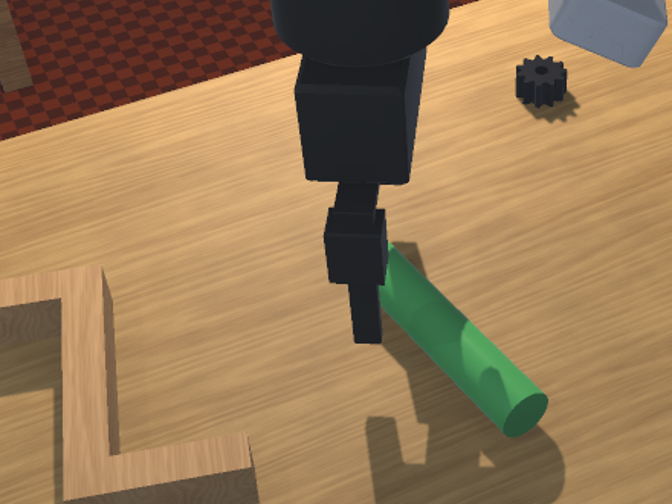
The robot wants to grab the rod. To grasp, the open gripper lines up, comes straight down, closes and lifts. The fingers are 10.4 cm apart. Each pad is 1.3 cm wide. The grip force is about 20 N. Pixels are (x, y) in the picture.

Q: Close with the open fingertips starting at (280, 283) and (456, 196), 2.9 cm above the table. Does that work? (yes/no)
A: no
